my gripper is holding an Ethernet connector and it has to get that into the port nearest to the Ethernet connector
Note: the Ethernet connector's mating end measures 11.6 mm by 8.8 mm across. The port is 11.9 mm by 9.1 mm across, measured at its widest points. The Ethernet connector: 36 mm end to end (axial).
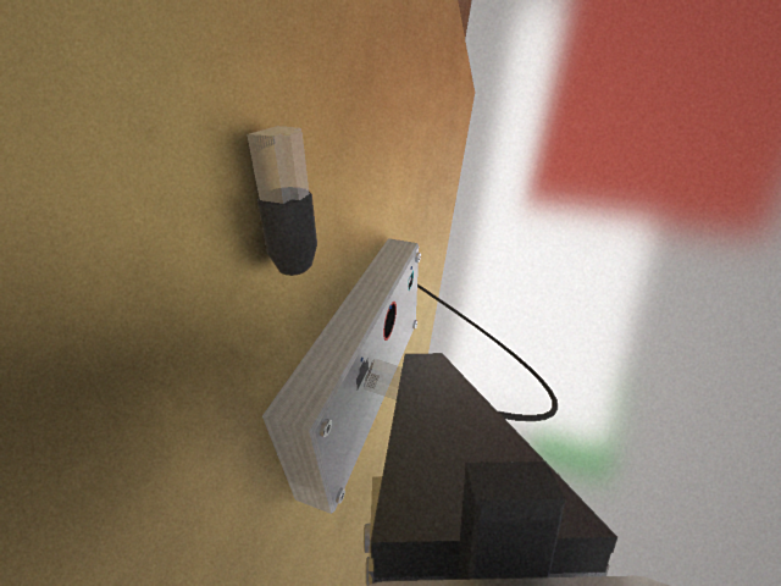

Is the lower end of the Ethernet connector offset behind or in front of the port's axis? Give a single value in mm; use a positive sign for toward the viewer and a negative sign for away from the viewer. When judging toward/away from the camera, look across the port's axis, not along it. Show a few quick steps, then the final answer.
Tip at (369, 373), port at (362, 373)
Gap along the axis ≈ 1.9 mm
Pushed straight in, it lands at (364, 372)
Its miss has a component of 1.5 px away from the viewer
Scale that way ≈ 0.72 px/mm
Offset = 1.5 / 0.72 = 2.1 mm
Answer: -2.1
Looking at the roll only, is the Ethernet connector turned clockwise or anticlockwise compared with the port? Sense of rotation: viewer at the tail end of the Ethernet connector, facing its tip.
clockwise
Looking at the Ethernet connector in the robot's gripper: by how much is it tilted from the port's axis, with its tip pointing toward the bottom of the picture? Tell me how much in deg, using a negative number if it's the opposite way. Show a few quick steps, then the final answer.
Tip at (369, 373)
10 mm back along its center line: (392, 381)
If it were straight, that would be at (392, 379)
The difference has a component of 1.6 px toward the bottom of the picture
At about 2.59 px/mm, that's 1.6 / 2.59 = 0.6 mm
Its tail end leans asin(0.6 / 10) = 3° that way, so its tip points toward the top of the picture
Answer: -3
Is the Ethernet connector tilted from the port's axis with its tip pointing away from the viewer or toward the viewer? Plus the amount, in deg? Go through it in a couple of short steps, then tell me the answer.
If it were straight, the Ethernet connector would be seen about 74° from end-on
It's seen about 83° from end-on
Its tail end leans 83 - 74 = 9° away from the viewer, so its tip points toward the viewer
Answer: toward, 9 degrees
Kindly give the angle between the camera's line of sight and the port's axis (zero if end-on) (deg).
73 degrees
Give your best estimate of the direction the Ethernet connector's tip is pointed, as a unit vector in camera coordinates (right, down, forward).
[-0.95, -0.29, 0.12]
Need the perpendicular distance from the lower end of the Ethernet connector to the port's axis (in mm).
2.3 mm
